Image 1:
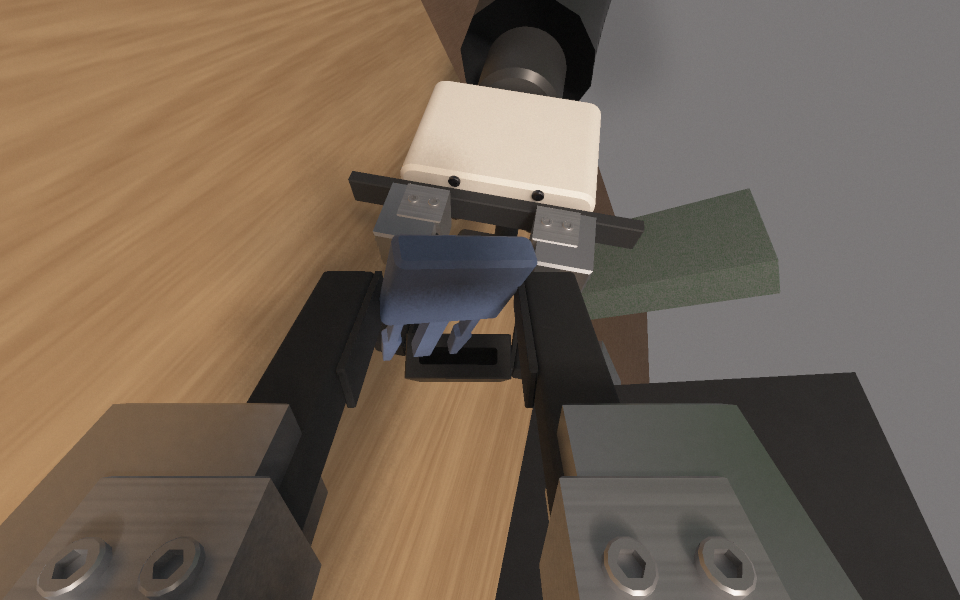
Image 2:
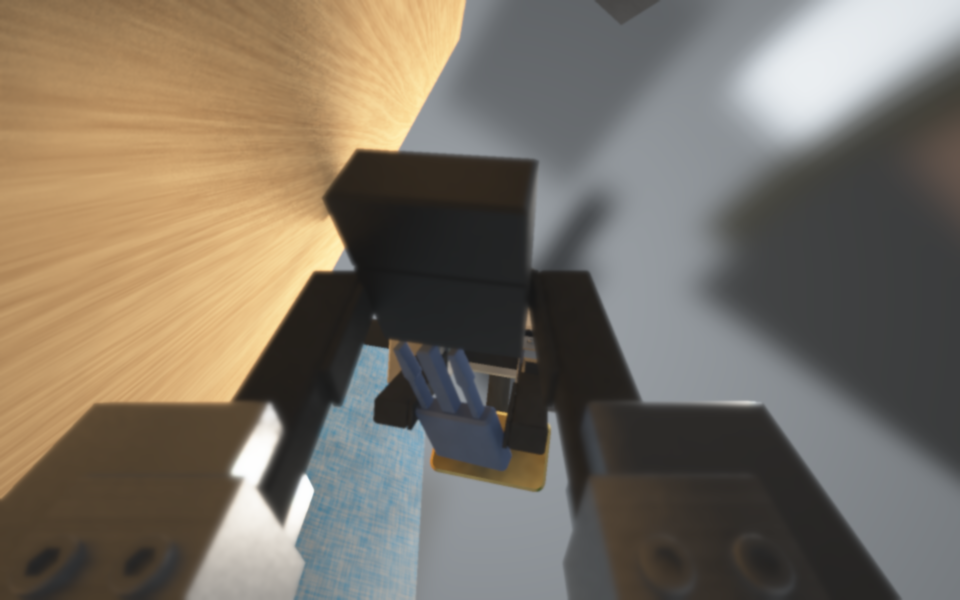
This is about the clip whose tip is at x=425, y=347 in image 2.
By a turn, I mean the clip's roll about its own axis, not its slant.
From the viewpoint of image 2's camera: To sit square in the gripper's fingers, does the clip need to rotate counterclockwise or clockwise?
Counterclockwise

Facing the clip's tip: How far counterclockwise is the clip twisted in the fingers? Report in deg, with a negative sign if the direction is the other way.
-13

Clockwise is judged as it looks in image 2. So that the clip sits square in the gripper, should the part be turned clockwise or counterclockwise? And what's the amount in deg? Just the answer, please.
13° counterclockwise

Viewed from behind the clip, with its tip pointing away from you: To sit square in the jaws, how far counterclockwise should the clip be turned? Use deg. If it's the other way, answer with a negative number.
-13
